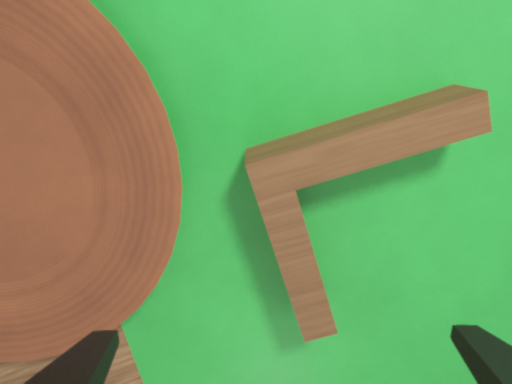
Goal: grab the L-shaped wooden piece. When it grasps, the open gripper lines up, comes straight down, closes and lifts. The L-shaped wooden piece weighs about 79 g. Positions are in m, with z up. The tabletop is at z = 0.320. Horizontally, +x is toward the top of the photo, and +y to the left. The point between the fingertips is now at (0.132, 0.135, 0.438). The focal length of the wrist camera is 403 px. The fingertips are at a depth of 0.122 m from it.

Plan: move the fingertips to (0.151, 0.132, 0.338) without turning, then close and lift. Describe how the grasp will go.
It's held firmly, and lifts cleanly.

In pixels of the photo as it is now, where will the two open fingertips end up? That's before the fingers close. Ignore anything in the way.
(178, 176) and (372, 174)
